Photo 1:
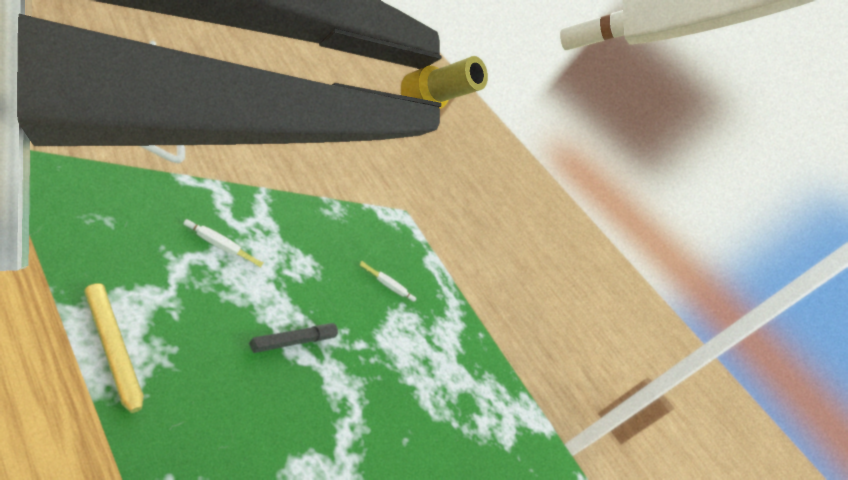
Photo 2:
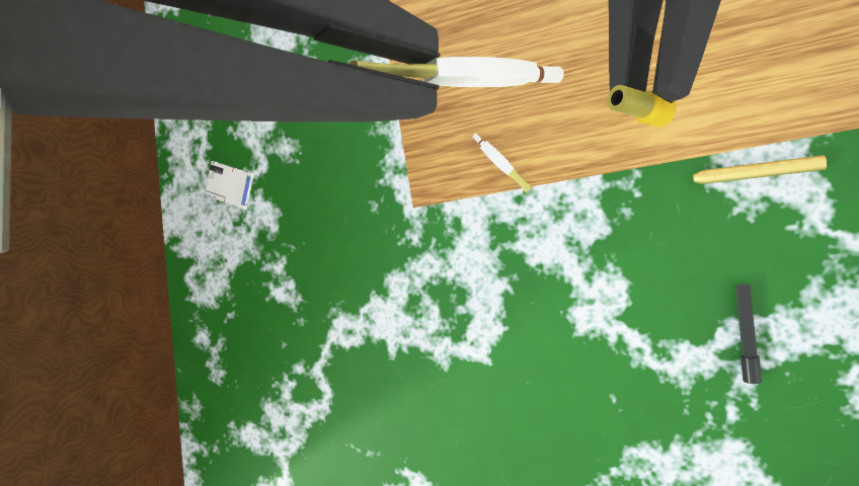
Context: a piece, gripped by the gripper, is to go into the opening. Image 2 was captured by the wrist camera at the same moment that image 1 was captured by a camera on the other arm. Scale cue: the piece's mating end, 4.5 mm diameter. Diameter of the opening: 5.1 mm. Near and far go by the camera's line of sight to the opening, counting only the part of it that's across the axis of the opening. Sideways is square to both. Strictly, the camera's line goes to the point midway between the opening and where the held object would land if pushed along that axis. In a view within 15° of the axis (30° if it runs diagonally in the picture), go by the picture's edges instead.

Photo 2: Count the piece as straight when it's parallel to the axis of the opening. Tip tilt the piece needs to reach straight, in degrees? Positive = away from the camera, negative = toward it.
-8°
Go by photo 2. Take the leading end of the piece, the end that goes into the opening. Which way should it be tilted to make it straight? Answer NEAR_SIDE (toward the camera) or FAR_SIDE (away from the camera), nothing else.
NEAR_SIDE
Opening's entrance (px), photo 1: (476, 73)
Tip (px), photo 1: (563, 39)
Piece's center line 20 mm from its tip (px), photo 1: (670, 9)
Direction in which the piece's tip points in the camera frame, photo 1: [-0.82, 0.05, 0.57]
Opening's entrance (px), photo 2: (616, 97)
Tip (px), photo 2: (558, 74)
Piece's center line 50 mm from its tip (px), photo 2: (417, 70)
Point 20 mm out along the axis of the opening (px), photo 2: (571, 84)
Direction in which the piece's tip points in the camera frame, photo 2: [0.84, -0.15, 0.52]
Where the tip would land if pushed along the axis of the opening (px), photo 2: (617, 92)
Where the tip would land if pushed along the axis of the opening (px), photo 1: (472, 70)
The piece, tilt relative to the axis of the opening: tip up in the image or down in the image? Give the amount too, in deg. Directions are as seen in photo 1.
Up, 3°
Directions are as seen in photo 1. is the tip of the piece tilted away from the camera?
no
